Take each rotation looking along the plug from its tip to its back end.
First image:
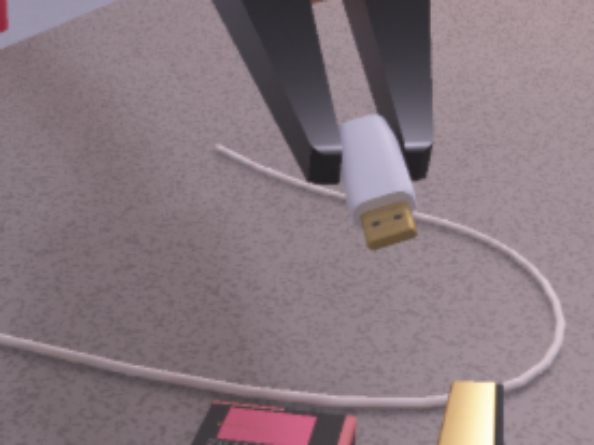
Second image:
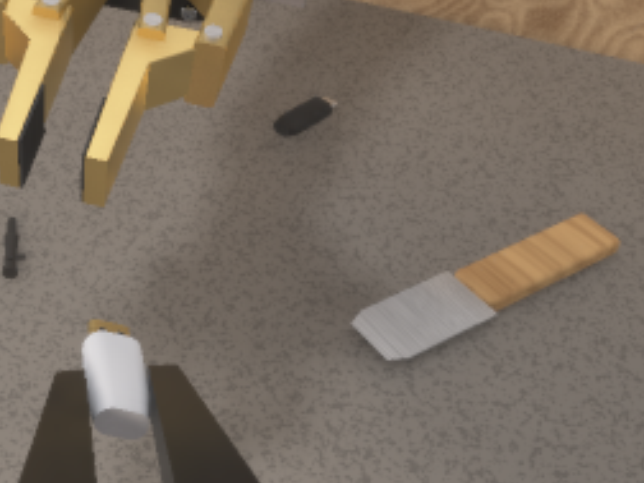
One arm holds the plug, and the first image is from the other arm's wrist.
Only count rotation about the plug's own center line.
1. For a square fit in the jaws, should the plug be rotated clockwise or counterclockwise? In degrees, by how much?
Clockwise, 19.2 deg
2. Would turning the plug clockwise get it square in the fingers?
Yes
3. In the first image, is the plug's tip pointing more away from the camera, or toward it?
Toward
